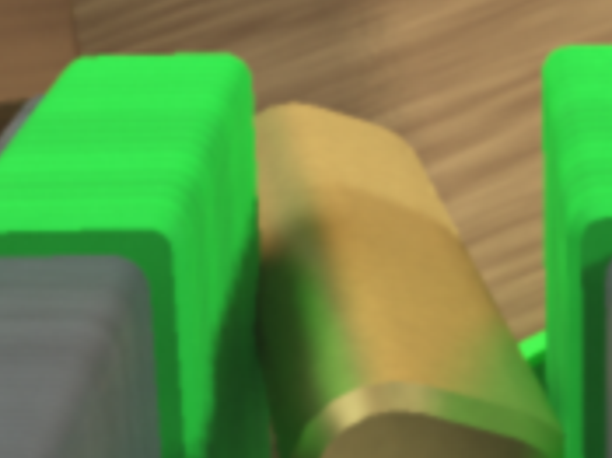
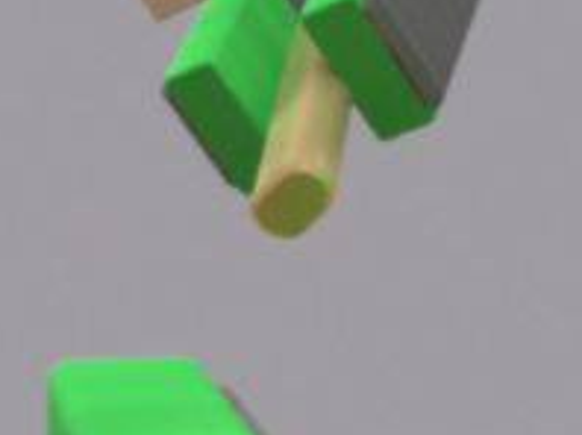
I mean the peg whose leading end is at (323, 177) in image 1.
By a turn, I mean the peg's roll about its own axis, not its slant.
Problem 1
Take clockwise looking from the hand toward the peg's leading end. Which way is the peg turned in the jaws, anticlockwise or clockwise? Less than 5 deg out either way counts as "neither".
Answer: Clockwise
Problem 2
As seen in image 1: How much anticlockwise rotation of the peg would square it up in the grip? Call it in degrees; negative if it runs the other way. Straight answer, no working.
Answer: 21
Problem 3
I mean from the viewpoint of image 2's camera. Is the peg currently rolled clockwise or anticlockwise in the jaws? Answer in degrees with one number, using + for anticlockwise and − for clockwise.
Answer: 21
